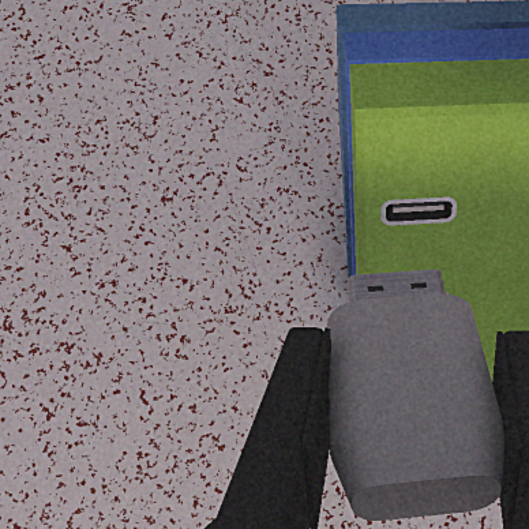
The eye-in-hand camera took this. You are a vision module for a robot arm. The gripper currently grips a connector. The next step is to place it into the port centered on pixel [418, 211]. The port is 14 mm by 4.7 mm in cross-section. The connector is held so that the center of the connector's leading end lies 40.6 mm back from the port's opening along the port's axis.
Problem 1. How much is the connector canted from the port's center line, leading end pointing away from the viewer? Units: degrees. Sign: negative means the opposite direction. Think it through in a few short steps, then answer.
Leading end at (394,281)
30 mm back along its center line: (422,472)
If it were straight, that would be at (424,478)
The difference has a component of 6.6 px toward the viewer
At about 5.11 px/mm, that's 6.6 / 5.11 = 1.3 mm
Its rear end leans asin(1.3 / 30) = 2° that way, so its leading end points away from the viewer
Final answer: +2

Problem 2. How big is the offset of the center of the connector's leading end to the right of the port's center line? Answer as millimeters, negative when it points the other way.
-6.2

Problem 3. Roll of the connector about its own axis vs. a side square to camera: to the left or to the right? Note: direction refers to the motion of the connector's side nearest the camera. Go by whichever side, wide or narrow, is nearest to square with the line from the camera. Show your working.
Across its leading end, its midline runs from (347,285) to (441,278)
Square to the camera, that would run from (348,288) to (441,274)
So it's rolled about 6° to the right
Final answer: Right

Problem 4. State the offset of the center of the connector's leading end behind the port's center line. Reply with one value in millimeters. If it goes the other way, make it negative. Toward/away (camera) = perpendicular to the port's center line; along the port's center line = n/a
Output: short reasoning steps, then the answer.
Leading end at (394,281), port at (418,211)
Gap along the axis ≈ 40.6 mm
Pushed straight in, it lands at (372,132)
Its miss has a component of 86.2 px toward the viewer
Scale that way ≈ 4.12 px/mm
Offset = 86.2 / 4.12 = 20.9 mm
Final answer: -20.9

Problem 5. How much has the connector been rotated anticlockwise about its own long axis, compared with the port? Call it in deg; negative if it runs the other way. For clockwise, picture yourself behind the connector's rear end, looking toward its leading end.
+1
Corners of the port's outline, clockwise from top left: (385,204), (452,200), (451,218), (385,222)
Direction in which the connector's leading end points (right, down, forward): [-0.11, -0.57, 0.81]
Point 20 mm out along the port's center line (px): (433,277)
